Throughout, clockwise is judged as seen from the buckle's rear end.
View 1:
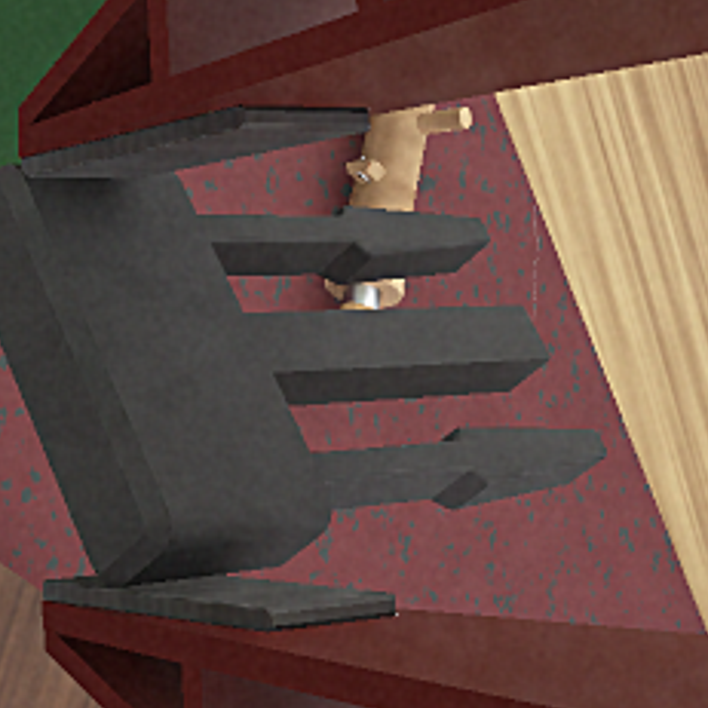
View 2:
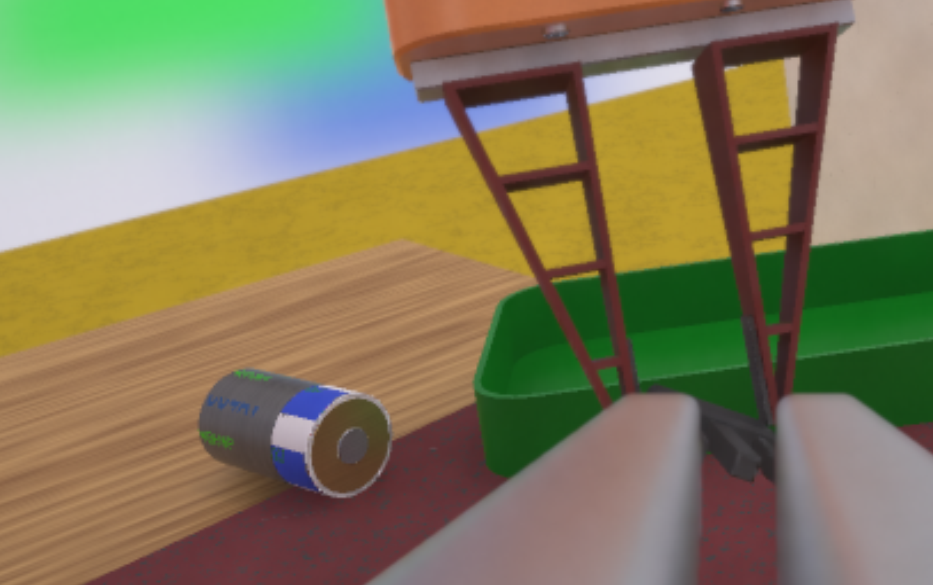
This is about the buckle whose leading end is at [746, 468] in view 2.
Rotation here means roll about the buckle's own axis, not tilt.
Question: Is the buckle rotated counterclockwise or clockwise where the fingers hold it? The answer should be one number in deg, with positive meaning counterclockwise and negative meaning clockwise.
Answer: 30

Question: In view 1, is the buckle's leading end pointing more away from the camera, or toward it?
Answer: away
